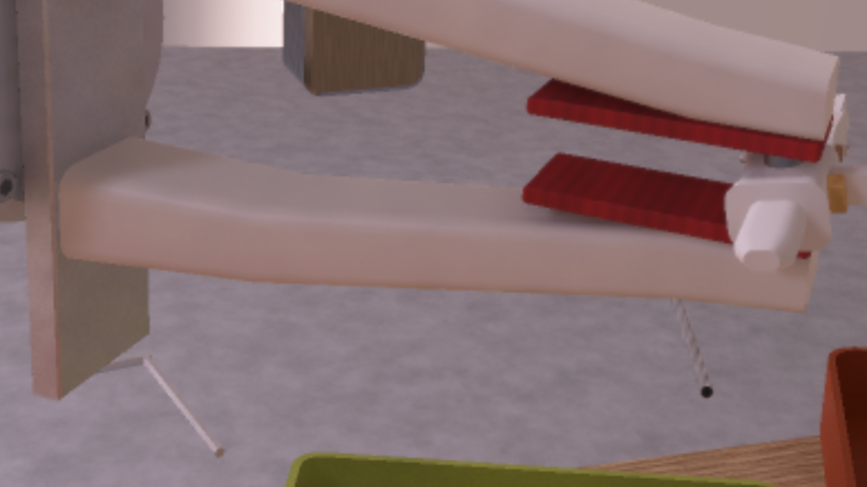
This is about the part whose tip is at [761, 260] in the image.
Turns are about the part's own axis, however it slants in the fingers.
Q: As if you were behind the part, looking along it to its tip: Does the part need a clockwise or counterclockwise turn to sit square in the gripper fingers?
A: Counterclockwise
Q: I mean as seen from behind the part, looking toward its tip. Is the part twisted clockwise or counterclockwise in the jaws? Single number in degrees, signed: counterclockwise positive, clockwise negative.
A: -12
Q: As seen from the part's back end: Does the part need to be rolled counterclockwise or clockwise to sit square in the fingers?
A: Counterclockwise
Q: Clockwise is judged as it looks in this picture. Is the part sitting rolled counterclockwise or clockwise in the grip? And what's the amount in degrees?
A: Counterclockwise, 12°
